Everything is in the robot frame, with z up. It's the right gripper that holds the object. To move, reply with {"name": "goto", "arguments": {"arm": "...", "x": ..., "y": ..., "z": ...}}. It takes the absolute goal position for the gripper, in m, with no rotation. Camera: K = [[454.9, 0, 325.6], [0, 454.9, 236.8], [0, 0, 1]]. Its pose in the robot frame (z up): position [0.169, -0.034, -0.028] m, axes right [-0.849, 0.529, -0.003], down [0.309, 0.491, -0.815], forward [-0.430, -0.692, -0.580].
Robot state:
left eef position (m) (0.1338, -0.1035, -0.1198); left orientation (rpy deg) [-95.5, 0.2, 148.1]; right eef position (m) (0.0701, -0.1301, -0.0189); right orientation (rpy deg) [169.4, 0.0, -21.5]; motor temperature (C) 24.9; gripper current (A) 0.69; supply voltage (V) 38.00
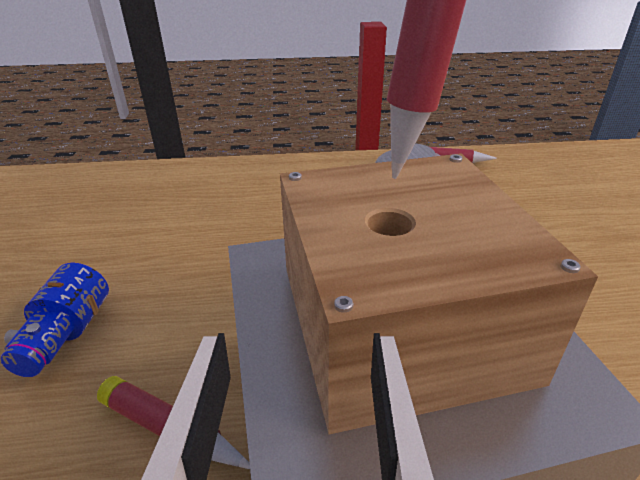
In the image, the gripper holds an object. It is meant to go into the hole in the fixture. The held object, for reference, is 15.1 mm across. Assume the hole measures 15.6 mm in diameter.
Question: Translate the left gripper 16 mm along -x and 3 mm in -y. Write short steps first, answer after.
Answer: Now at (0.1338, -0.1035, -0.1198)
Move by (-0.0160, -0.0030, 0.0000)
x: 0.1338 - 0.0160 = 0.1178
y: -0.1035 - 0.0030 = -0.1065
z: -0.1198 + 0.0000 = -0.1198
Answer: {"name": "goto", "arguments": {"arm": "left", "x": 0.1178, "y": -0.1065, "z": -0.1198}}
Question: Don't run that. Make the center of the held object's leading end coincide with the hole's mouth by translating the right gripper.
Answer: {"name": "goto", "arguments": {"arm": "right", "x": 0.0701, "y": -0.1302, "z": -0.0359}}
